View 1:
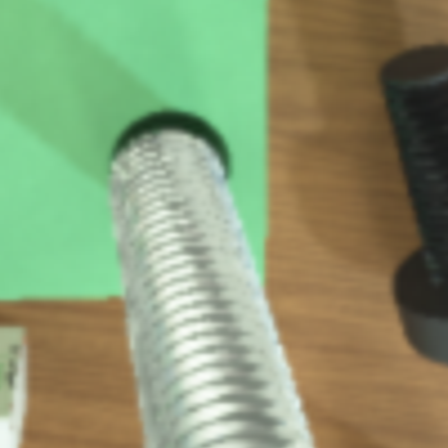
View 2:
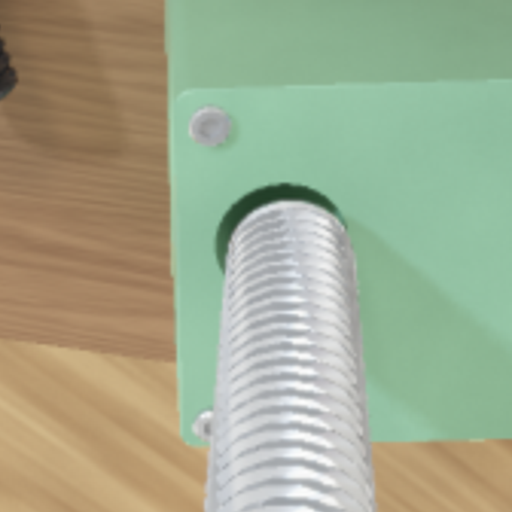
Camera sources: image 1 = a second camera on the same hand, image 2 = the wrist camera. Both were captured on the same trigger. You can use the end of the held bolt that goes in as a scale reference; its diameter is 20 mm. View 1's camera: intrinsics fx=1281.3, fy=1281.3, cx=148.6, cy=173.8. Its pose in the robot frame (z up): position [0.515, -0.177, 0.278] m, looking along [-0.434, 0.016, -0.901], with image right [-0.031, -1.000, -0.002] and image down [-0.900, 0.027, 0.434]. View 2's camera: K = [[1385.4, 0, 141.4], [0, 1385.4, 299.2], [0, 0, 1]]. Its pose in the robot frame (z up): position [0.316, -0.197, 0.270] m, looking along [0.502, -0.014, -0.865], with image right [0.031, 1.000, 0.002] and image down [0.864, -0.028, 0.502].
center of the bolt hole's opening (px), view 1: (170, 166)
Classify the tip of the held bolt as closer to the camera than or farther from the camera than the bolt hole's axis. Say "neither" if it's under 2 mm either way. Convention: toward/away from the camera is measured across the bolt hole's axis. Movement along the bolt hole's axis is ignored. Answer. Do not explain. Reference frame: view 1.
neither
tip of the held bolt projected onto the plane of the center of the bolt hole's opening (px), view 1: (165, 168)
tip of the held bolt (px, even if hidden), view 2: (290, 255)
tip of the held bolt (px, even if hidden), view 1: (165, 180)
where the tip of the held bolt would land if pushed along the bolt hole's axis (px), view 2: (287, 240)
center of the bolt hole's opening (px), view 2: (281, 243)
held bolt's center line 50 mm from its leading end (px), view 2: (290, 442)
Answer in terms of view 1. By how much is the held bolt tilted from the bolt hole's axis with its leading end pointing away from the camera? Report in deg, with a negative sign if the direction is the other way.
-1
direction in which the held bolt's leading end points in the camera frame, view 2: [0.09, -0.49, 0.86]
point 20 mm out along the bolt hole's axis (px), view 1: (171, 219)
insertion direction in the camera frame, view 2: [0.00, -0.50, 0.86]
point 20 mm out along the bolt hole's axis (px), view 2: (293, 307)
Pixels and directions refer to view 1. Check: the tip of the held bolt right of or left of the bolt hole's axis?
left
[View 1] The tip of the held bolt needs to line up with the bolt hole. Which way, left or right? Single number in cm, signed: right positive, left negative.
+0.09
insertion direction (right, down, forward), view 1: [0.00, -0.43, 0.90]
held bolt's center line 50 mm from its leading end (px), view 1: (203, 343)
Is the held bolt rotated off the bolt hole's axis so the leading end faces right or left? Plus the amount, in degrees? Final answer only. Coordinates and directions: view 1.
left, 5°
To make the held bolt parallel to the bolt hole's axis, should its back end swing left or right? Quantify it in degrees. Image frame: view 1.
left, 5°
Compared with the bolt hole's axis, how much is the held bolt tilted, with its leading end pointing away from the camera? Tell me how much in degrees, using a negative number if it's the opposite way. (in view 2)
+2
